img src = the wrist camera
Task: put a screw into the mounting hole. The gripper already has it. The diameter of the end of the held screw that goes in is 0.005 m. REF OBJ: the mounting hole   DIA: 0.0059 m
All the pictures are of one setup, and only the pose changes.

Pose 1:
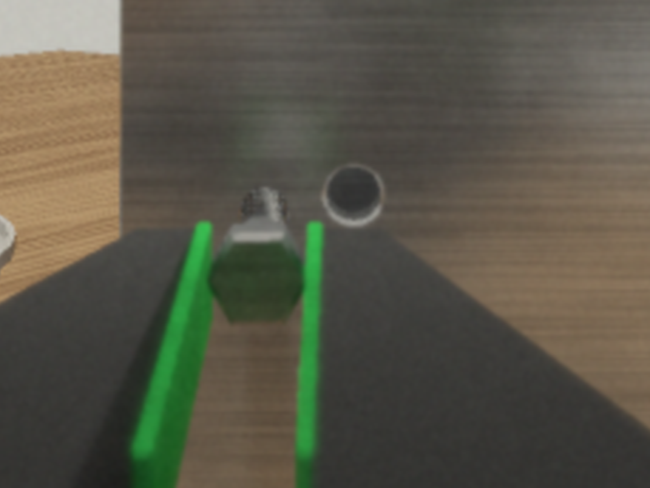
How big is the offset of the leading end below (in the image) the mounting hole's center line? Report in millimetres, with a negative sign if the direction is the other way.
0.5

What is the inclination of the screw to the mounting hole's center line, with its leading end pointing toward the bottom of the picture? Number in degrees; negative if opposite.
0

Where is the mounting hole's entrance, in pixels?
(353, 194)

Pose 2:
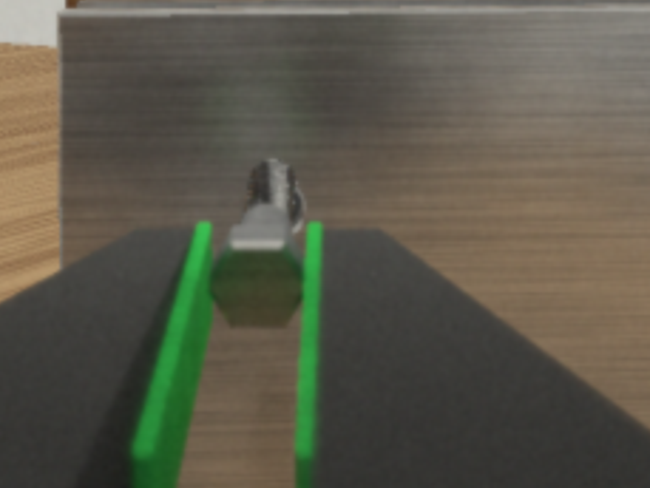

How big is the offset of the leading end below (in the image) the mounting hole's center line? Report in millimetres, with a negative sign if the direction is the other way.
-7.0

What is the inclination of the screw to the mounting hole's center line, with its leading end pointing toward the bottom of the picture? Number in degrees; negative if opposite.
-7

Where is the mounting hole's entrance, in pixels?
(278, 209)

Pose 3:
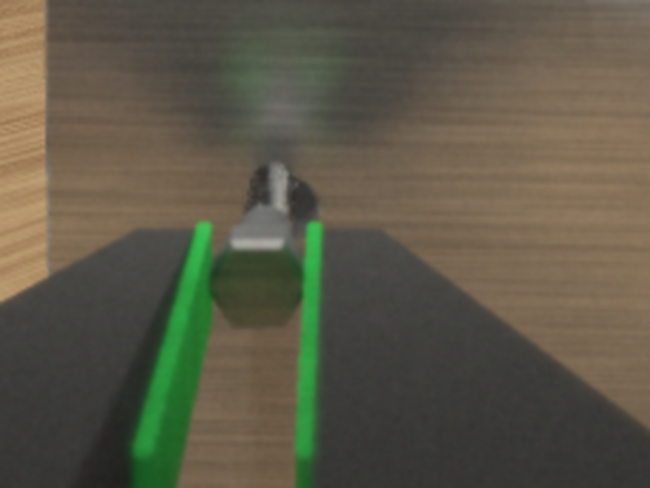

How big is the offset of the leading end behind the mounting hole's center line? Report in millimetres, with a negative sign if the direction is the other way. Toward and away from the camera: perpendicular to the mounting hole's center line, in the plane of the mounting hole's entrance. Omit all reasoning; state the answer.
-2.6

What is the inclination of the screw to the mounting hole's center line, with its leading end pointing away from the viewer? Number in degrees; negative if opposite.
1

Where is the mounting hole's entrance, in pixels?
(289, 209)

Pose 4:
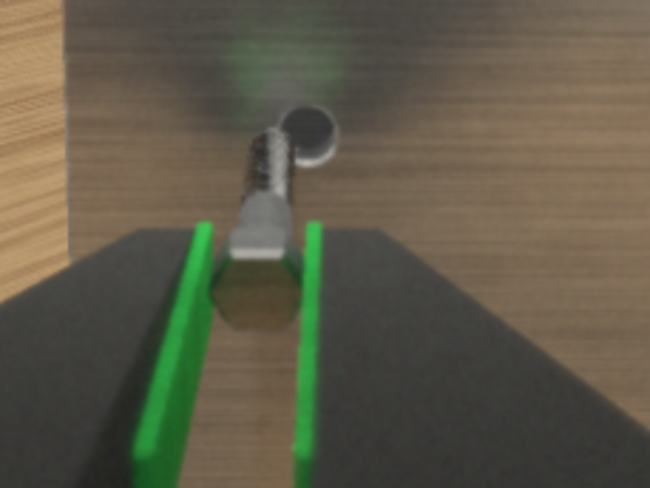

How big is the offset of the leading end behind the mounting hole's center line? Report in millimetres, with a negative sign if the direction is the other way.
1.3

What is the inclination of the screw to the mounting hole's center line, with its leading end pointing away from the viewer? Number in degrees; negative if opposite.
-8

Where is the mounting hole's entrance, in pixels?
(307, 135)

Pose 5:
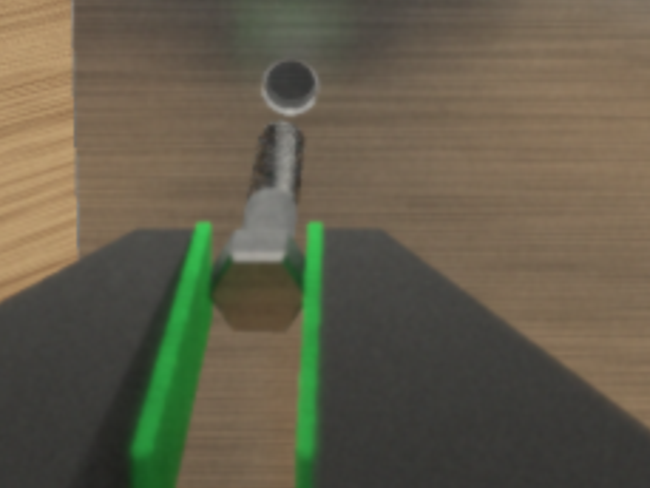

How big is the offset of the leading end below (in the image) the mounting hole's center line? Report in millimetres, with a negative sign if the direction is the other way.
1.1

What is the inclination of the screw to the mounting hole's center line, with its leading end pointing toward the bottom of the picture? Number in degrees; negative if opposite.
-11

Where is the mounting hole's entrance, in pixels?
(290, 86)

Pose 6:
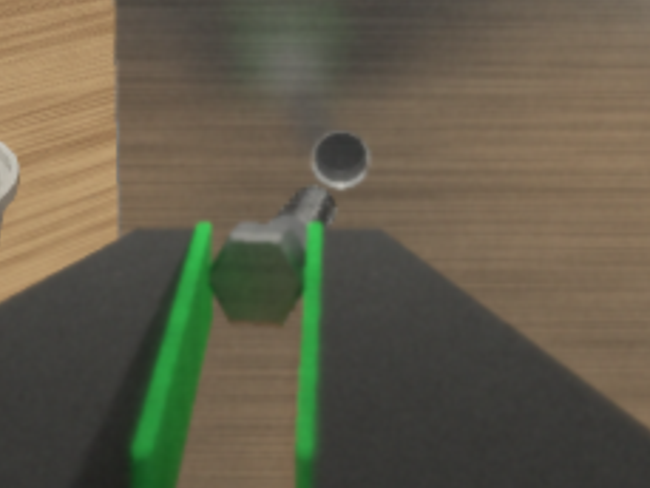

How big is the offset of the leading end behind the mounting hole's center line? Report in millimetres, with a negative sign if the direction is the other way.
1.4

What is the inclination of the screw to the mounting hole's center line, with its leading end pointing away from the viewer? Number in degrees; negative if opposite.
7

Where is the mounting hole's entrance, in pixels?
(340, 159)

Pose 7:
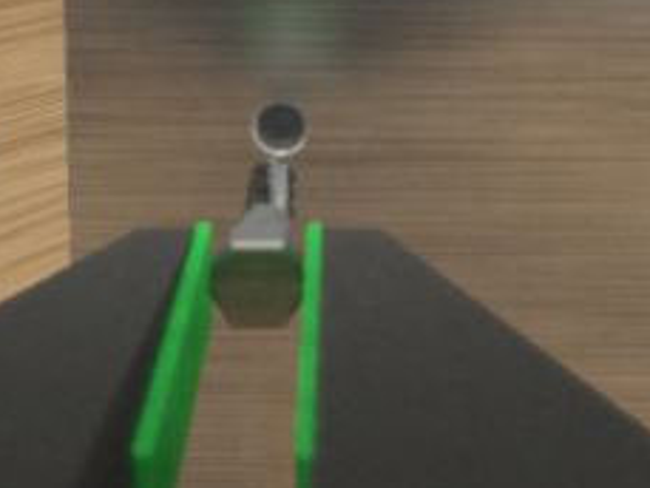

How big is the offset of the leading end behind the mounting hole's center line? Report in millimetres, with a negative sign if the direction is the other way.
0.0

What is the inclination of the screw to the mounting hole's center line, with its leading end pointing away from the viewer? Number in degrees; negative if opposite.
0

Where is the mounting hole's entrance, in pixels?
(280, 128)

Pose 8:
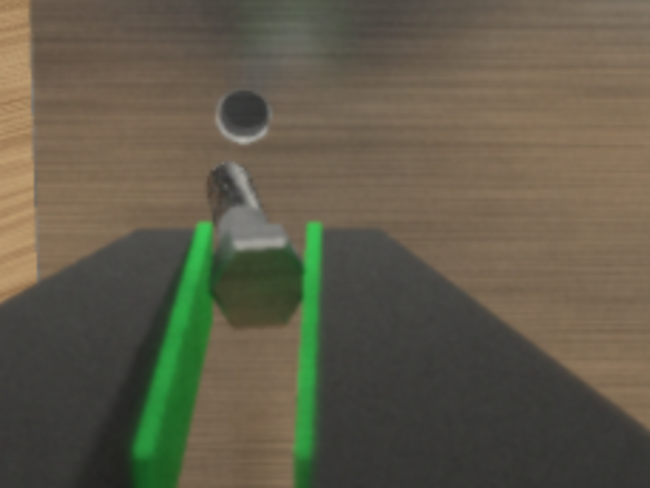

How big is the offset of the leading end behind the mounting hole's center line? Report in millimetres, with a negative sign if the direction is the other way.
1.5

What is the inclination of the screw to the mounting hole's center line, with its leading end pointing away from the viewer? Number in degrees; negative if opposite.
3

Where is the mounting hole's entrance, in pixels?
(243, 115)
